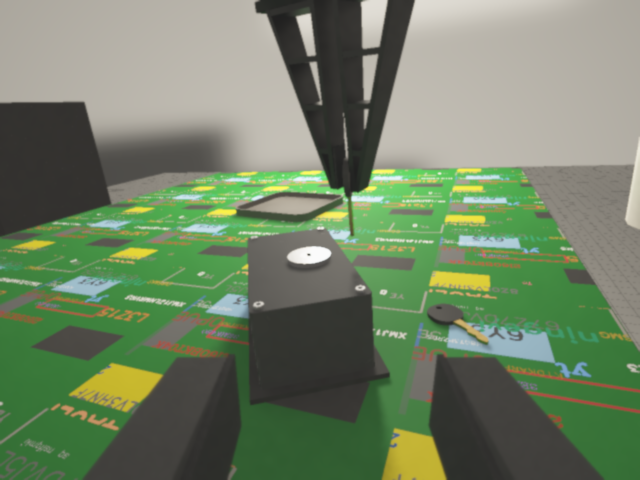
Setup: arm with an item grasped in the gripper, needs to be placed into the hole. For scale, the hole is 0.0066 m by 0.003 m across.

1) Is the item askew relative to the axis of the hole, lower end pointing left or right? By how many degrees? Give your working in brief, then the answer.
Lower end at (352, 235)
50 mm back along its center line: (346, 160)
If it were straight, that would be at (348, 158)
The difference has a component of 2.0 px left
At about 1.65 px/mm, that's 2.0 / 1.65 = 1.2 mm
Its top leans asin(1.2 / 50) = 1° that way, so its lower end points right
So: Right, 1°

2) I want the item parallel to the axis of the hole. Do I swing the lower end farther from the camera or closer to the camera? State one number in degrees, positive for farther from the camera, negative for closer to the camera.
-6

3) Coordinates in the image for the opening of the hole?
(308, 254)

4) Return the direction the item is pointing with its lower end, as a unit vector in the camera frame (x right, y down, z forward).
[0.10, 0.91, 0.41]

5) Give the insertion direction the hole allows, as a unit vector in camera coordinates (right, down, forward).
[0.08, 0.94, 0.32]

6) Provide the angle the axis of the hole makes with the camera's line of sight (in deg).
69°

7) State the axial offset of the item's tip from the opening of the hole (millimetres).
11.2 mm

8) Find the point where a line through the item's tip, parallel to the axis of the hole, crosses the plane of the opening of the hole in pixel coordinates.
(353, 251)
